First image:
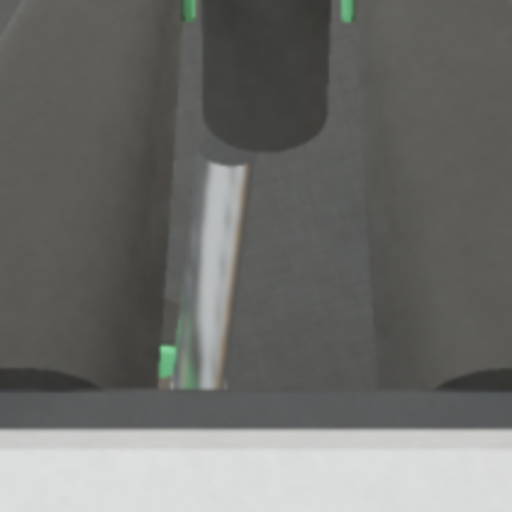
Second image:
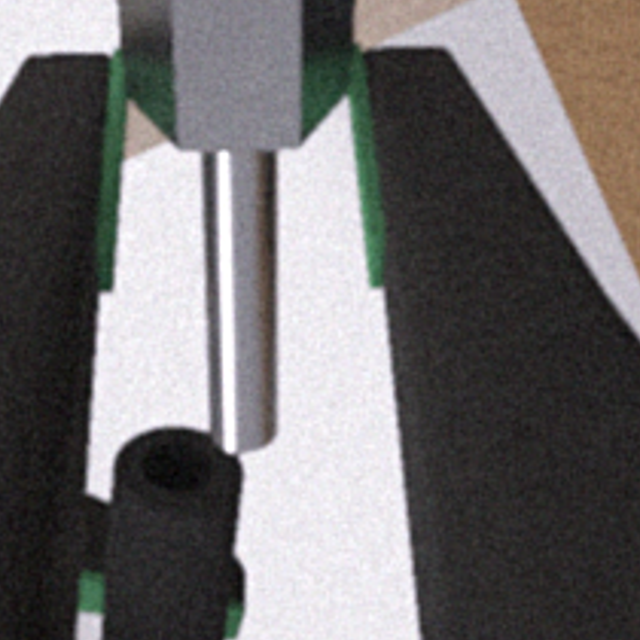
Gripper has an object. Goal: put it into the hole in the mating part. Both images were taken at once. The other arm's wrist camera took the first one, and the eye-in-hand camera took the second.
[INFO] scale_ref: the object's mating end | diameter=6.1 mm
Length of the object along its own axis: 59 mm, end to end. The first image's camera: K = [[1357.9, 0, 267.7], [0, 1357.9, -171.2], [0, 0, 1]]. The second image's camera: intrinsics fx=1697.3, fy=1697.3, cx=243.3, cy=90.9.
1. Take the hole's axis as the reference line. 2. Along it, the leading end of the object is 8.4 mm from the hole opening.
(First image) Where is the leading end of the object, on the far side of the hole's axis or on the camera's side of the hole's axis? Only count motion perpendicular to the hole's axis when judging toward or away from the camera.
Far side
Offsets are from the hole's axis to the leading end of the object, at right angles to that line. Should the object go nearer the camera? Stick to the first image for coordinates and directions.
Yes
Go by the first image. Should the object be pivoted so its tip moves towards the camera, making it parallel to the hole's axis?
Yes
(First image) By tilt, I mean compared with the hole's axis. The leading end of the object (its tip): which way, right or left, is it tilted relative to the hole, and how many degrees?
Right, 6°
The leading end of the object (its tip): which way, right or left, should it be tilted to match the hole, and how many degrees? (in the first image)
Left, 6°
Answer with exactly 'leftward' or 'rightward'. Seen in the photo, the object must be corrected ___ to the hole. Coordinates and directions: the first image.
rightward
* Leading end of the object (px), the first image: [227, 149]
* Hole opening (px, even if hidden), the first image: [264, 115]
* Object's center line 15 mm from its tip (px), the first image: [212, 270]
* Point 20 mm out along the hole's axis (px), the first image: [262, 273]
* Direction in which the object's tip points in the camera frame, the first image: [0.11, -0.94, -0.33]
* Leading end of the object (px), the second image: [244, 427]
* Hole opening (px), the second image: [179, 466]
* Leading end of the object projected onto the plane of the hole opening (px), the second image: [235, 500]
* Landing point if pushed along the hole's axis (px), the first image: [227, 82]
